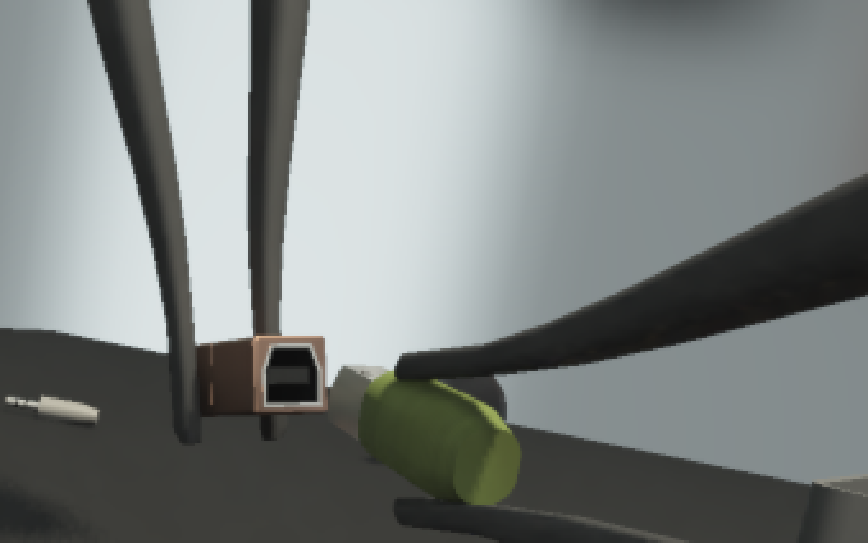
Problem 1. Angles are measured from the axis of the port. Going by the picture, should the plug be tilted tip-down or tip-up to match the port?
tip-down

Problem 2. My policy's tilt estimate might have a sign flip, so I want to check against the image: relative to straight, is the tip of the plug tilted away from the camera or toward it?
The tip is tilted away from the camera.

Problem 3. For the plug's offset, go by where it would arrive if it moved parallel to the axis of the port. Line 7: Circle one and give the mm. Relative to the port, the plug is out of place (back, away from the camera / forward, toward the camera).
Back, away from the camera, 2.6 mm

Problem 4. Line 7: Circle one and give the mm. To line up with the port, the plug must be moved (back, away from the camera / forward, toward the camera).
Forward, toward the camera, 2.6 mm

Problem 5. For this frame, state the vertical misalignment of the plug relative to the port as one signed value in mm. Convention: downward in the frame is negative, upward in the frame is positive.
-2.9 mm

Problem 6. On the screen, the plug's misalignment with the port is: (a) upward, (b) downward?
(b) downward

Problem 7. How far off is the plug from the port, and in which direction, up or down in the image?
2.9 mm down
